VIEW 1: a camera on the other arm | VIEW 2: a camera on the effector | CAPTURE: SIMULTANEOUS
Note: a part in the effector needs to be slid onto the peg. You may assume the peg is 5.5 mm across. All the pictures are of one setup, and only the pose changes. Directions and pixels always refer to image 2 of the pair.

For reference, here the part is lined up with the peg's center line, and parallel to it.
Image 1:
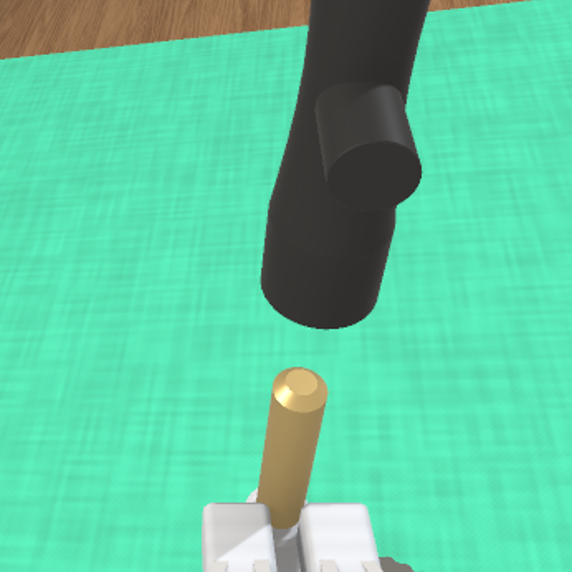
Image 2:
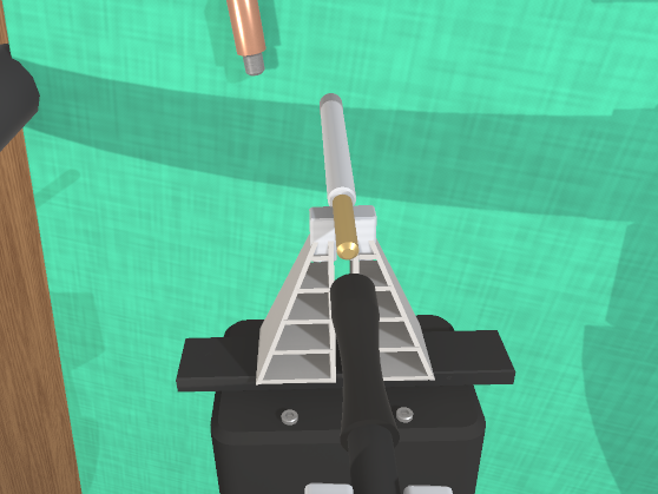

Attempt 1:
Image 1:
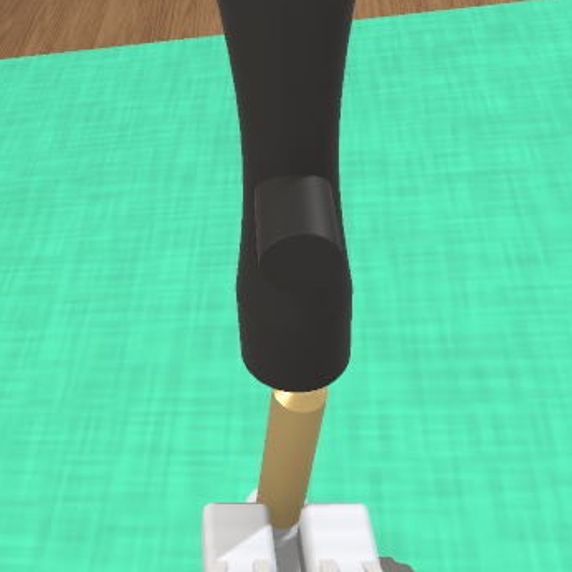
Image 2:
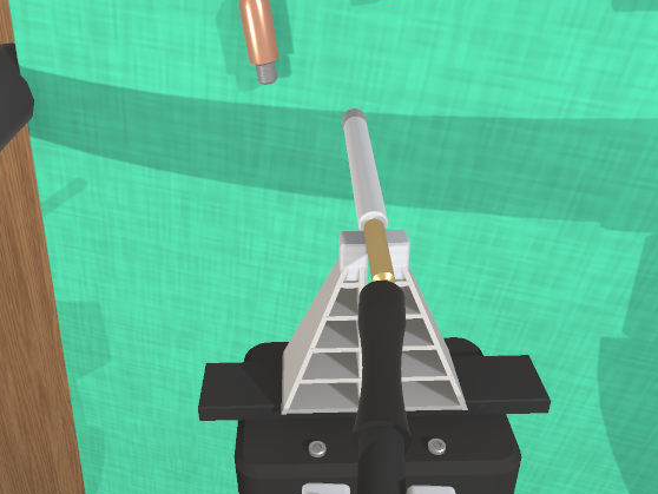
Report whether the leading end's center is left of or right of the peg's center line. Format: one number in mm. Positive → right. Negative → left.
-1.1
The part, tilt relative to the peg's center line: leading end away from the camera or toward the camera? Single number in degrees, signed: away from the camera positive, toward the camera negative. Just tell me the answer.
3
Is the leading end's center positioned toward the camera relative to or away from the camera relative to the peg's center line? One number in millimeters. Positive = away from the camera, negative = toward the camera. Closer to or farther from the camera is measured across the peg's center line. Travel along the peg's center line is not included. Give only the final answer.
-0.3

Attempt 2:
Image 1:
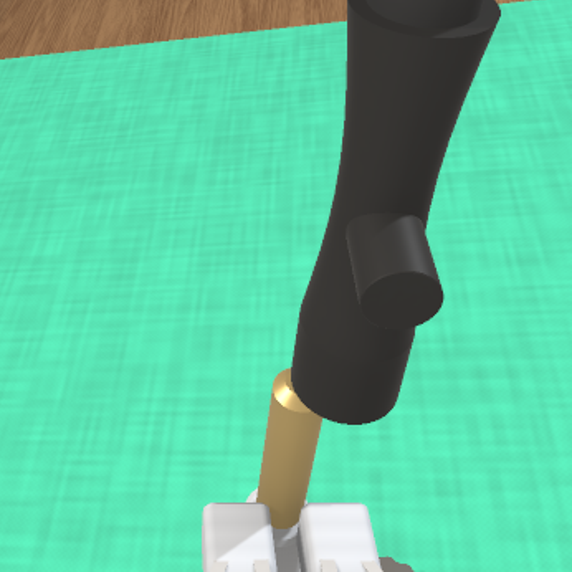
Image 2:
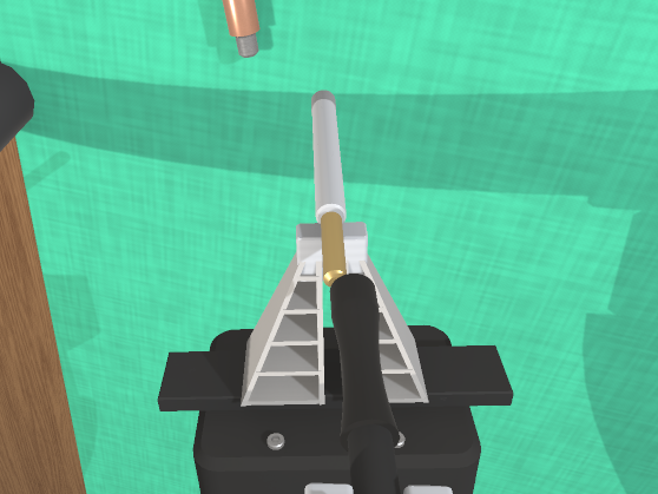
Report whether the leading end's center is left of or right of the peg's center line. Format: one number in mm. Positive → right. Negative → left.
3.7
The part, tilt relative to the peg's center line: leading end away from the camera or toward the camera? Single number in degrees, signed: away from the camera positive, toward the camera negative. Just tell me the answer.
3
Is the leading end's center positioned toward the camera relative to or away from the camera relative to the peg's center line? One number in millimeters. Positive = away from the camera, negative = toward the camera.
1.5

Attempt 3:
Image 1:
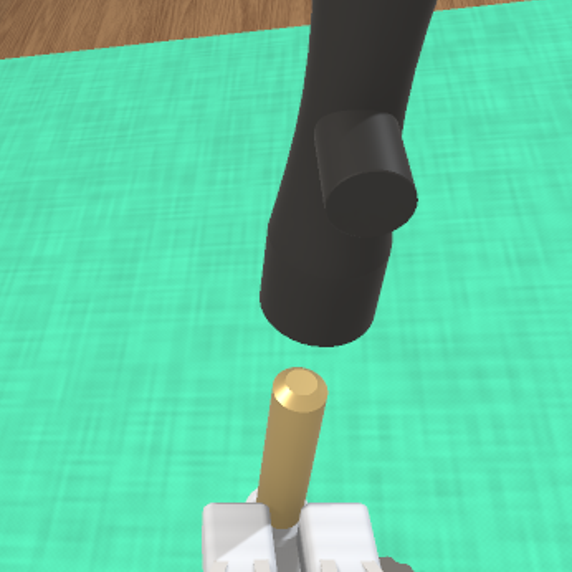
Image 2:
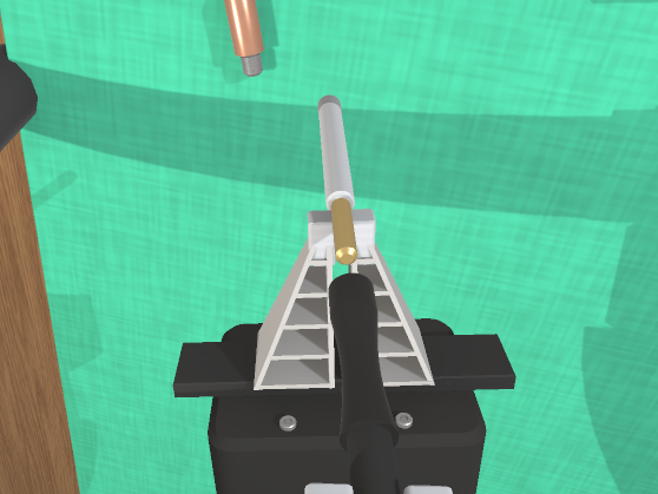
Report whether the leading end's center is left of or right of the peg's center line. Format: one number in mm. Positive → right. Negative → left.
0.1
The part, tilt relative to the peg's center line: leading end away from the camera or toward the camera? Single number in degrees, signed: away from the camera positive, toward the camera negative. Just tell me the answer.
0
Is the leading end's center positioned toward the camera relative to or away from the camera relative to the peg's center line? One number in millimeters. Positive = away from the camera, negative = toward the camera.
0.1

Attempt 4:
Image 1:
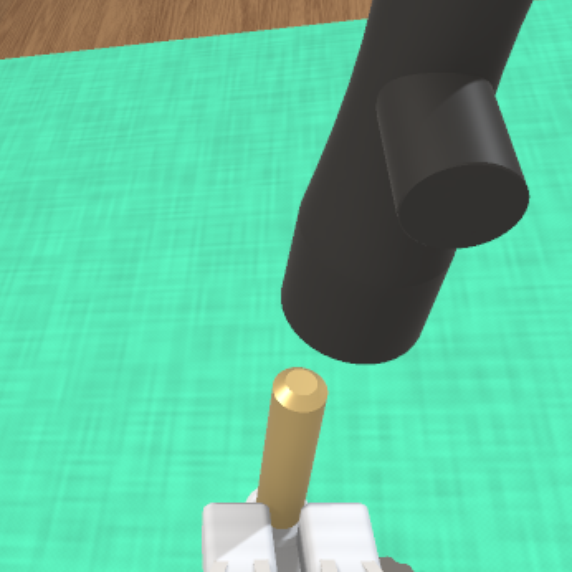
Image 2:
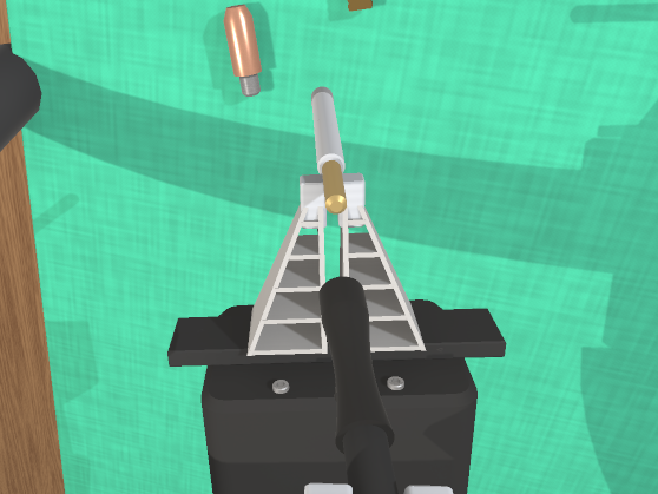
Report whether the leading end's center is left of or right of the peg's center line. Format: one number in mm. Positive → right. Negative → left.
-1.4
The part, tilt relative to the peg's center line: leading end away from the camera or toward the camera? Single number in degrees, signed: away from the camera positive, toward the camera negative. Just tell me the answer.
-5
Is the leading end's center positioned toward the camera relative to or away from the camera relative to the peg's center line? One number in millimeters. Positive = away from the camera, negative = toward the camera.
10.5

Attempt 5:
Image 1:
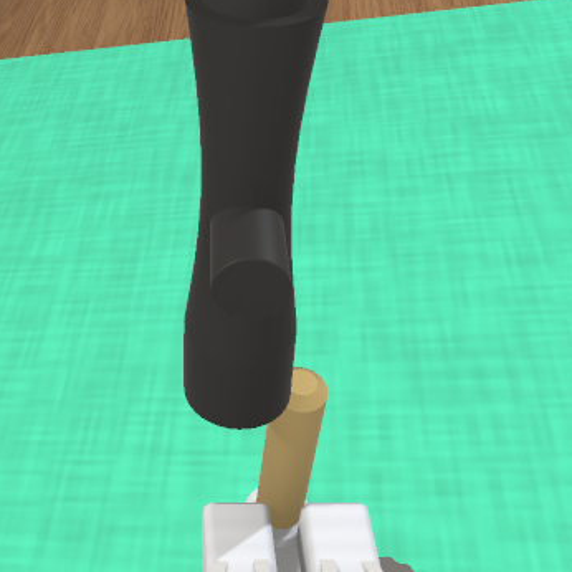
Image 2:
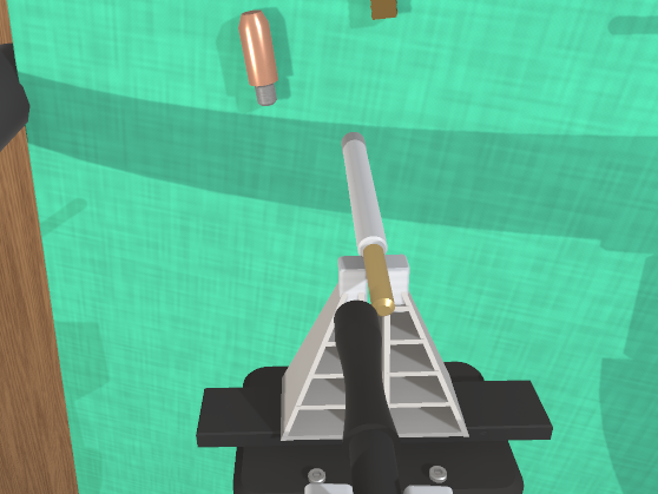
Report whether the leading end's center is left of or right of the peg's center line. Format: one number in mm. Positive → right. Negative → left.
-6.8
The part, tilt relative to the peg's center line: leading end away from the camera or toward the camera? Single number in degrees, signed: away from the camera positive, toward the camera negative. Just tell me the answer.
7
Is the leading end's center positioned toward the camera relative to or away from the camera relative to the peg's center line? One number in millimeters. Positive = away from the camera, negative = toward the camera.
0.5
